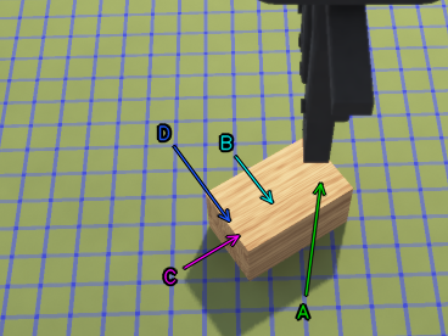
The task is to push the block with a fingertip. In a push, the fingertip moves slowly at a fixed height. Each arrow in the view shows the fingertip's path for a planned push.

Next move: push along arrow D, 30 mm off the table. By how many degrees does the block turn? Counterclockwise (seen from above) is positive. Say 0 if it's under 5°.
27
